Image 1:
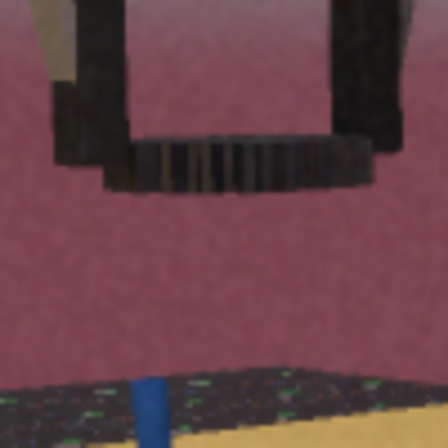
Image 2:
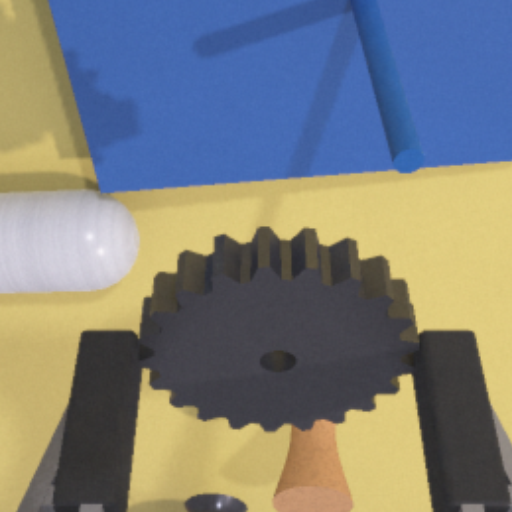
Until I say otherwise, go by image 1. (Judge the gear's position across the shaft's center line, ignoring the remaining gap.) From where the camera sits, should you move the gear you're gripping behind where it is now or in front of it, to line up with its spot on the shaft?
In front
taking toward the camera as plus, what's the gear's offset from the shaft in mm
-20.2 mm
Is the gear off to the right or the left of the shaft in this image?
The right
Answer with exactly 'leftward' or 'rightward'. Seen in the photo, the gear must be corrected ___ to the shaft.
leftward
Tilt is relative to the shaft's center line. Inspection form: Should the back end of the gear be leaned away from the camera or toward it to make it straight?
The back end should be leaned 2° toward the camera.
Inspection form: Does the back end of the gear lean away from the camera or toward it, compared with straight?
The back end leans 2° away from the camera.
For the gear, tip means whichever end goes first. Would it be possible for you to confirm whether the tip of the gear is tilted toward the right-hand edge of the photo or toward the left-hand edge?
It is tilted toward the left-hand edge.
